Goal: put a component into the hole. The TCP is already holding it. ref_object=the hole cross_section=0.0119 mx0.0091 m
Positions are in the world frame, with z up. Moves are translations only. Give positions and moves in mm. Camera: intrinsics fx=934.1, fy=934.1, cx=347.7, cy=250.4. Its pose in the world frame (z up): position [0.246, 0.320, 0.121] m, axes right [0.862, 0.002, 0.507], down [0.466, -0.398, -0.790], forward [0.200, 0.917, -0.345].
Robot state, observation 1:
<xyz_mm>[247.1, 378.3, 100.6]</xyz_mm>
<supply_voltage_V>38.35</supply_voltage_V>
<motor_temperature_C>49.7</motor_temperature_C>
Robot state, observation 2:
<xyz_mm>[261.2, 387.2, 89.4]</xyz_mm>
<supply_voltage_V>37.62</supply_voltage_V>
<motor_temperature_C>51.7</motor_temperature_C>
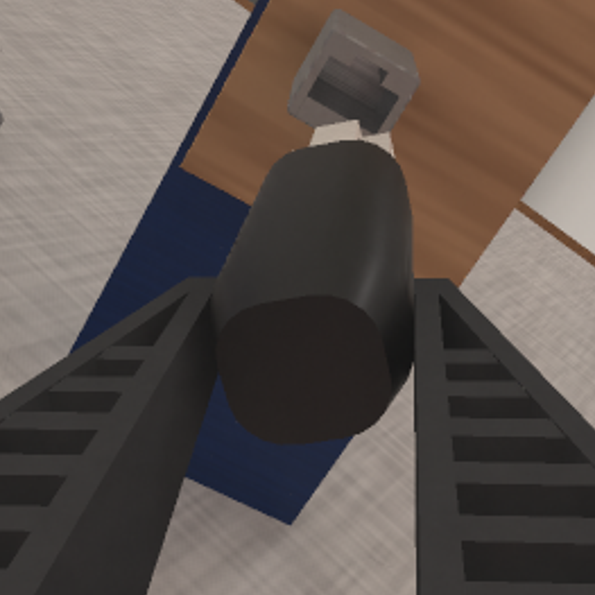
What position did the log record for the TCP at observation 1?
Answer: [247.1, 378.3, 100.6]

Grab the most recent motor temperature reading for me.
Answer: 51.7 C

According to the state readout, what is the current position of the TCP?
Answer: [261.2, 387.2, 89.4]

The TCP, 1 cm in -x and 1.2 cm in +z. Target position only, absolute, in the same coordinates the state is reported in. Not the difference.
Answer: [251.2, 387.2, 101.4]
